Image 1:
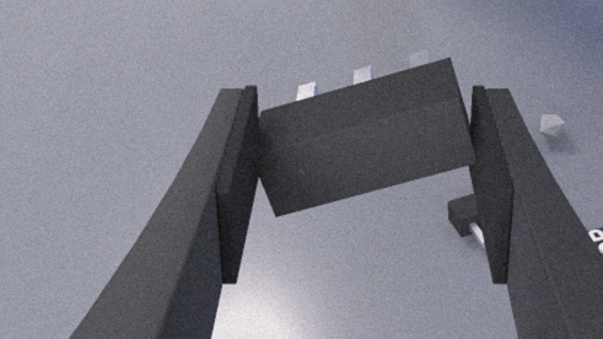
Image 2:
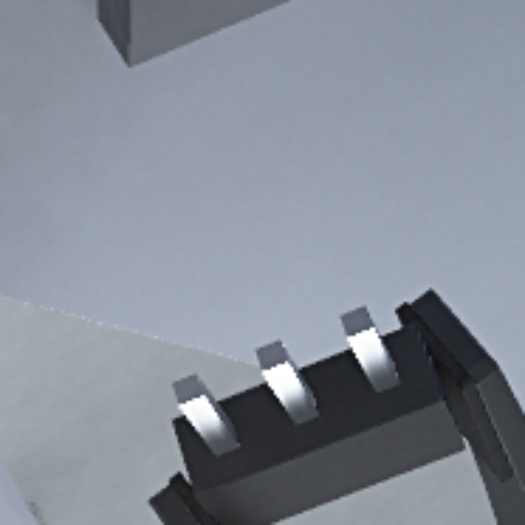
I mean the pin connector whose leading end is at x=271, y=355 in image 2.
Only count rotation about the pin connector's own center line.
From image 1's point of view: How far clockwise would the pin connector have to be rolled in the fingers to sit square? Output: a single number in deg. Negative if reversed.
17

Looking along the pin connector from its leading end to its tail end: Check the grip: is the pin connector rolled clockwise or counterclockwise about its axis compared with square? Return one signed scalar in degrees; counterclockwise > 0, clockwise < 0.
-17

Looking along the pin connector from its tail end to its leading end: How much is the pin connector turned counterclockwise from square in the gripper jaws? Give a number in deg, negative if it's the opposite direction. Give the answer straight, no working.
17

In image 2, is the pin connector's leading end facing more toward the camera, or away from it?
toward

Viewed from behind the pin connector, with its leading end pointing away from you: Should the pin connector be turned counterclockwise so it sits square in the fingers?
no
